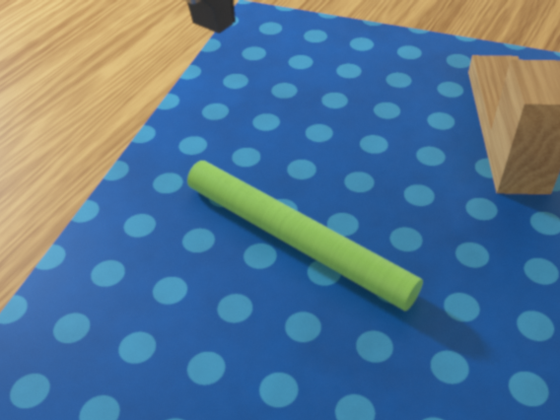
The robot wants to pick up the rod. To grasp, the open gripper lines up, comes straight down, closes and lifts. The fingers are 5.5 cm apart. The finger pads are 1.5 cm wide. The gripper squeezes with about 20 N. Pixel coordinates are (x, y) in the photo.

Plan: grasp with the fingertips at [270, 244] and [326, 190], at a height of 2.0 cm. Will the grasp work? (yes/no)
no
